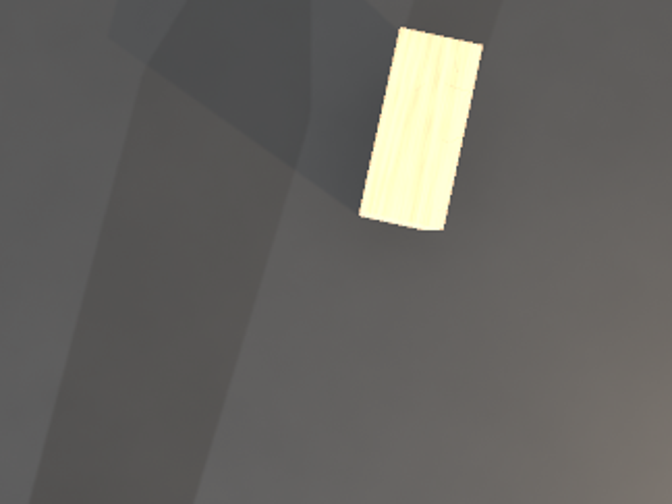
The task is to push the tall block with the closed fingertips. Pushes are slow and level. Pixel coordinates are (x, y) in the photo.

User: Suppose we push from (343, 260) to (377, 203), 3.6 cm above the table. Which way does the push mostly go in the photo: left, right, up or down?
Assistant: up

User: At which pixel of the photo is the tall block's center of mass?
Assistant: (414, 140)

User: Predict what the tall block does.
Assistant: It slides along with almost no turn.
